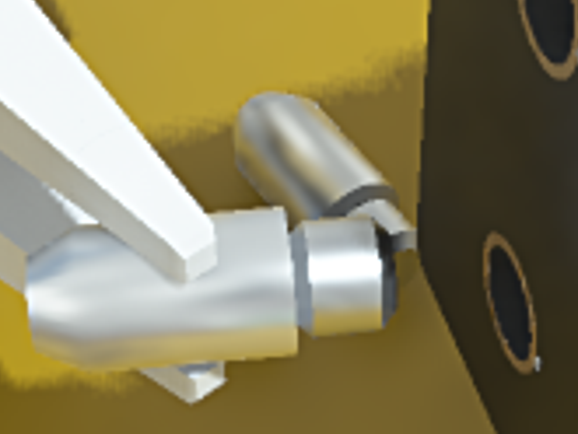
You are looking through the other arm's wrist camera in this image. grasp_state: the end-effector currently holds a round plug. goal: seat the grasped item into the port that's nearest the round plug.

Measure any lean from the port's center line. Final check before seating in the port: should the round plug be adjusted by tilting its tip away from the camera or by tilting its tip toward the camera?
It should be adjusted by tilting its tip 6° away from the camera.
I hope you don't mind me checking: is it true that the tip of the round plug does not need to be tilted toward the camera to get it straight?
Yes
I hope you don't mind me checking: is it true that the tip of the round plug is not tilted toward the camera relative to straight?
No
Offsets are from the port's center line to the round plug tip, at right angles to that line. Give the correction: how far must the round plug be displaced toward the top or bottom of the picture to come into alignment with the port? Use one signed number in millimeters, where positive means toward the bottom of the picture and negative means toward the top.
+7.8 mm
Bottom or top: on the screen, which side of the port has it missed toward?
top
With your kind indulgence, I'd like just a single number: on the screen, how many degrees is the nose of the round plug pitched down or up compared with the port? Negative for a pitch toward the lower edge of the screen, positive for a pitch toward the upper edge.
-8°
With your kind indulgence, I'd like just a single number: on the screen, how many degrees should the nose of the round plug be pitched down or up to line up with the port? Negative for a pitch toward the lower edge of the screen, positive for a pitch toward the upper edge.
+8°
